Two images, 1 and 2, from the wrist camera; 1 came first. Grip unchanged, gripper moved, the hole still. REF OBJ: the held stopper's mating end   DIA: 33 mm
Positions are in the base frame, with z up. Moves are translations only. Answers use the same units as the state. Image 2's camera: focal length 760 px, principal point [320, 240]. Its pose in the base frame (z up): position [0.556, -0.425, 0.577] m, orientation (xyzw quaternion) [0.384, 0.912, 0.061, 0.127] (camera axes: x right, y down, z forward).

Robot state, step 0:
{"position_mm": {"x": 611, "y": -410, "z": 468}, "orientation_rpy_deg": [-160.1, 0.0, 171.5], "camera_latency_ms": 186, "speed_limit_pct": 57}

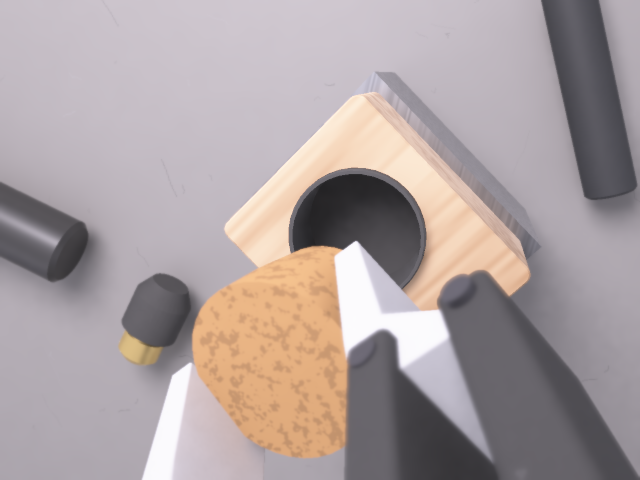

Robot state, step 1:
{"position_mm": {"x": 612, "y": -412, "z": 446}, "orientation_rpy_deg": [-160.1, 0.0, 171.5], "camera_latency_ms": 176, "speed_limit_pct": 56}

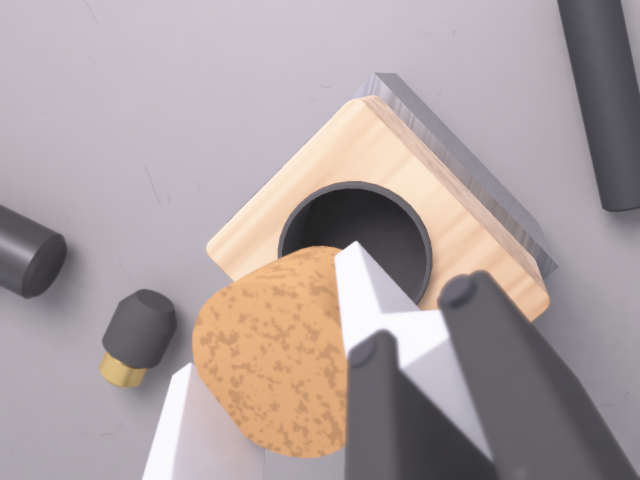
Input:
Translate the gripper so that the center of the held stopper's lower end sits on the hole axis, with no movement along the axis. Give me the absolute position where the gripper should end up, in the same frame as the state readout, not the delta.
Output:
{"x": 608, "y": -415, "z": 446}

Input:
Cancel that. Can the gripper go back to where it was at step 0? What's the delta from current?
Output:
{"x": -1, "y": 2, "z": 22}

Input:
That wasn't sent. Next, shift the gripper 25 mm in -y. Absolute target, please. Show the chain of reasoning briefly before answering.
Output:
Now at {"x": 612, "y": -412, "z": 446}
Move by {"x": 0, "y": -25, "z": 0}
x: 612 + 0 = 612
y: -412 - 25 = -437
z: 446 + 0 = 446
Final answer: {"x": 612, "y": -437, "z": 446}
